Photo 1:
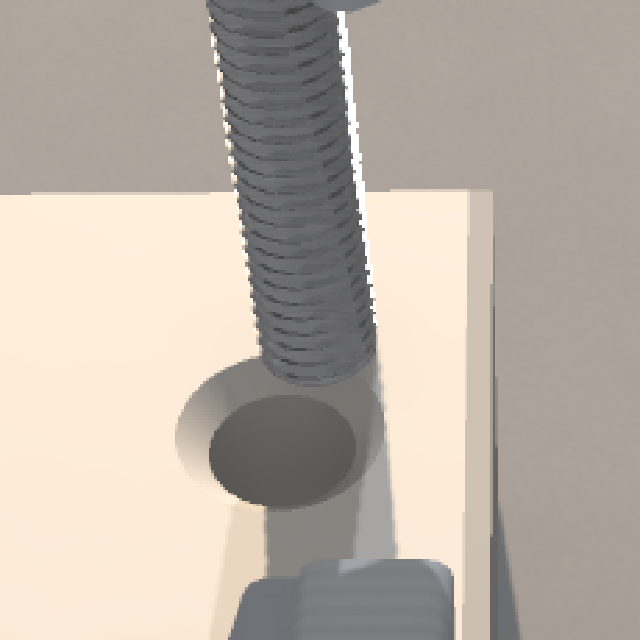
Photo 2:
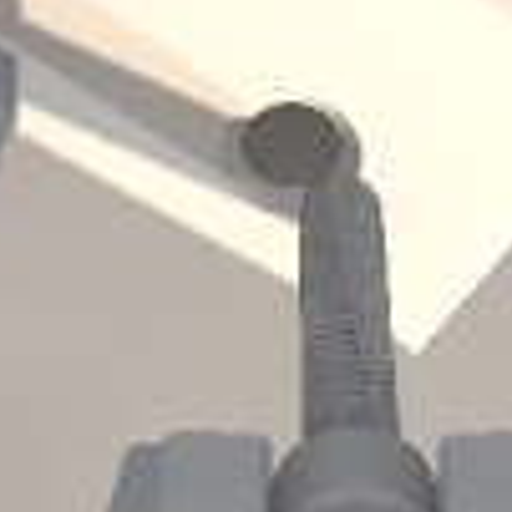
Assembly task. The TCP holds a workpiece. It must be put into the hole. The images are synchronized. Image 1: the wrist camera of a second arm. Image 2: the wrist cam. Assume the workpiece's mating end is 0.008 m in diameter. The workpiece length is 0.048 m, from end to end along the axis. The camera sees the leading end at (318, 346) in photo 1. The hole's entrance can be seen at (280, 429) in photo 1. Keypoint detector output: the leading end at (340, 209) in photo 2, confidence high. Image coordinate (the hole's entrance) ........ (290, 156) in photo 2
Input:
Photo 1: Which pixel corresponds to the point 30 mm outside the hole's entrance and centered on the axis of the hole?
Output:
(242, 72)
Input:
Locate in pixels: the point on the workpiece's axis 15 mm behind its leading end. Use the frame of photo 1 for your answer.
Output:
(297, 176)
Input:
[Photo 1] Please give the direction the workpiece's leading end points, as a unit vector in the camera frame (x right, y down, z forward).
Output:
[0.02, 0.74, 0.68]
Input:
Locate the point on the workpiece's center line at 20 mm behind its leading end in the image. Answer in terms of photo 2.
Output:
(346, 333)
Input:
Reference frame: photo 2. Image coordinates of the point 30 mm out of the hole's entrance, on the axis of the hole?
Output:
(279, 352)
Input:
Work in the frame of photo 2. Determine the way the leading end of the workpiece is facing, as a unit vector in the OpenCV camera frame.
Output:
[-0.03, -0.51, 0.86]
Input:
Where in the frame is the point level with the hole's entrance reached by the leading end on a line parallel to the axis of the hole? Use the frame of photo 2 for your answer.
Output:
(340, 207)
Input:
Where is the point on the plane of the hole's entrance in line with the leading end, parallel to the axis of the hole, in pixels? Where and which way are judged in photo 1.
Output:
(318, 348)
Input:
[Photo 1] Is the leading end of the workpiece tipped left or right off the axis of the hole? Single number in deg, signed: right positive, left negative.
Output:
+1
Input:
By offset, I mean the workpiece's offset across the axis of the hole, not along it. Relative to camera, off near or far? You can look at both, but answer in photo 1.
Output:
Far
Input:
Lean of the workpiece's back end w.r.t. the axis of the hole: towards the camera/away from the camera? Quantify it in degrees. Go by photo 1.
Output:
1 degree away
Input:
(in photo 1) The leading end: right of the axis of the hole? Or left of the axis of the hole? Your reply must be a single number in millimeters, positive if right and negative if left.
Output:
+3
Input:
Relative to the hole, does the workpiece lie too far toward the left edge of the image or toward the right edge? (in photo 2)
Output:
It lies too far toward the right edge.
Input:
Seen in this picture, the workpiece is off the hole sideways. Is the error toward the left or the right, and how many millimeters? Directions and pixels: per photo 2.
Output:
Toward the right, 5 mm
